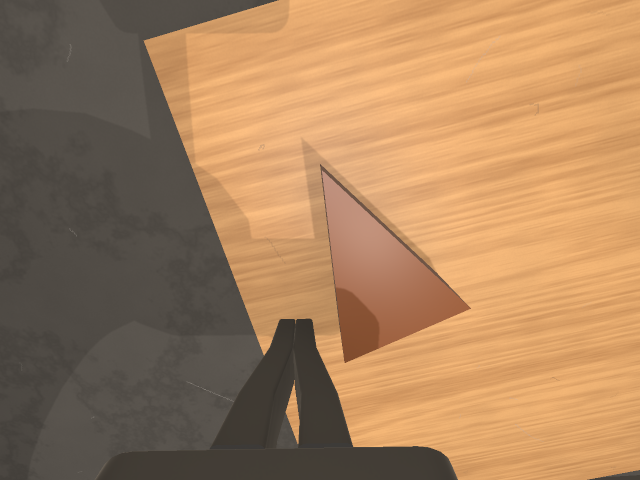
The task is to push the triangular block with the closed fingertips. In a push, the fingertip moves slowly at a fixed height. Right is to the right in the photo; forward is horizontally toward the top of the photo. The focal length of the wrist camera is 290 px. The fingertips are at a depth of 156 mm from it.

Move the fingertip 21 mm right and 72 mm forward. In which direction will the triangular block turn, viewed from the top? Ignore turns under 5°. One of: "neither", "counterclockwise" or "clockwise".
clockwise

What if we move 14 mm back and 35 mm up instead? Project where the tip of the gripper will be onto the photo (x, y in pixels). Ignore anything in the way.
[292, 414]

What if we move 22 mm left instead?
[256, 338]

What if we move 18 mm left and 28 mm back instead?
[266, 379]

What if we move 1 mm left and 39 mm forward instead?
[292, 272]

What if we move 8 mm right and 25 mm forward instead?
[311, 295]
